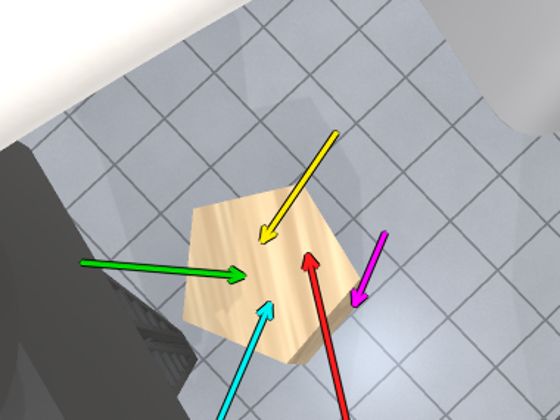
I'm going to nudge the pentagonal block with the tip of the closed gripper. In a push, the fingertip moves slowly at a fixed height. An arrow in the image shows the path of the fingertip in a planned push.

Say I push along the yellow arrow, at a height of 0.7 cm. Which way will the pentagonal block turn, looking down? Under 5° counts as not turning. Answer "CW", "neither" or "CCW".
CCW
